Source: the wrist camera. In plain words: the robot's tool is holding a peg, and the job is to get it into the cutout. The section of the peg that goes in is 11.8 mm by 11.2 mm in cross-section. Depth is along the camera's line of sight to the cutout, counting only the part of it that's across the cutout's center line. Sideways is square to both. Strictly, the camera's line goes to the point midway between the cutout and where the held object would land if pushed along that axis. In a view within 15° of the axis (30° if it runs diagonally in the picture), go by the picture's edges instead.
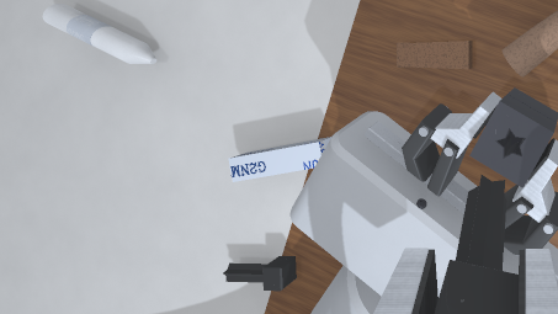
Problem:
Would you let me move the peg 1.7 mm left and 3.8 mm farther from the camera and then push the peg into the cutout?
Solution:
No. Tilt the peg's tail end 15.3 degrees left and 12.0 degrees closer to the camera, pivoting on its tip. Turn it 12.0 degrees clockwise, as seen from its tail end. Then make that move, and push it straight in.
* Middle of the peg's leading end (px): (489, 190)
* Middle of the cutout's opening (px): (511, 144)
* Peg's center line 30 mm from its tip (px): (478, 277)
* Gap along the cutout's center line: 60.1 mm
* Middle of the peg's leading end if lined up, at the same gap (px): (478, 198)
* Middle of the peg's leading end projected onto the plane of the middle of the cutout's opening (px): (518, 139)
